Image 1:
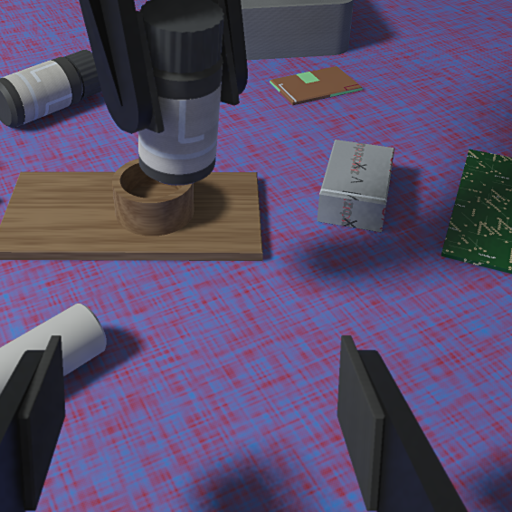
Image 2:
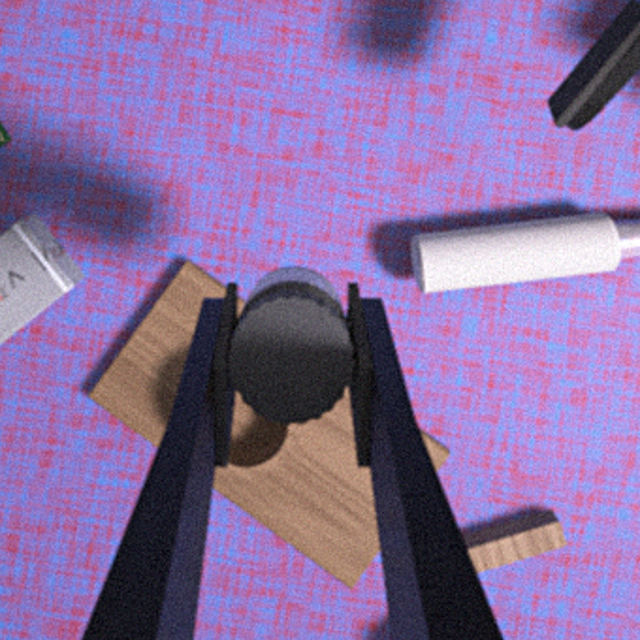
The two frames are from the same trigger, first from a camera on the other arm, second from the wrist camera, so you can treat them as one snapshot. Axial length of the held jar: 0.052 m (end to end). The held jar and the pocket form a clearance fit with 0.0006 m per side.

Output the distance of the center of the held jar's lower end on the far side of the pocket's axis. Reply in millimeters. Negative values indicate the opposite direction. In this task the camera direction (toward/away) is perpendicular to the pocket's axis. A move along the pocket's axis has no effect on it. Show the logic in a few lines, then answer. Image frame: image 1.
Image 1: leading end at [177, 165], pocket at [152, 178]
Image 2: leading end at [293, 314], pocket at [245, 424]
Let g be the gap along the axis, d the offset away from image 1's camera, and s the offset to the right in image 1
s ≈ 8.5 mm
In image 1 it looks 3.6 mm out along the axis: 0.82 g + 0.57 d - 0.01 s = 3.6
In image 2 it looks -26.3 mm out along the axis: 0.36 g + 0.86 d - 0.35 s = -26.3
Solving: g = 32.9 mm, d = -40.9 mm
So: -40.9

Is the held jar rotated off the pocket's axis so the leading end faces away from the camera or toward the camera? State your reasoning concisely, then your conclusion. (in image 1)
Leading end at [177, 165]
50 mm back along its center line: [181, 17]
If it were straight, that would be at [171, 12]
The difference has a component of 5.0 px toward the camera
At about 1.49 px/mm, that's 5.0 / 1.49 = 3.4 mm
Its tail end leans asin(3.4 / 50) = 4° that way, so its leading end points away from the camera
So: Away

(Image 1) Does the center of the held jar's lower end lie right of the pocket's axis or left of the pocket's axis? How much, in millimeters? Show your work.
Leading end at [177, 165], pocket at [152, 178]
Gap along the axis ≈ 33.4 mm
Pushed straight in, it lands at [180, 247]
Its miss has a component of 23.8 px right
Scale that way ≈ 2.8 px/mm
Offset = 23.8 / 2.8 = 8.5 mm
So: Right, 8.5 mm
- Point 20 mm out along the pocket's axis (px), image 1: [149, 133]
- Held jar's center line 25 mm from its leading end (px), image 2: [292, 333]
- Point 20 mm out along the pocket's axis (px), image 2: [240, 453]
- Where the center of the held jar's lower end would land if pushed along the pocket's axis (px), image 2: [293, 285]

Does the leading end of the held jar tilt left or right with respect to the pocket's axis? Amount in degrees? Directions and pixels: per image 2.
Right, 1 deg
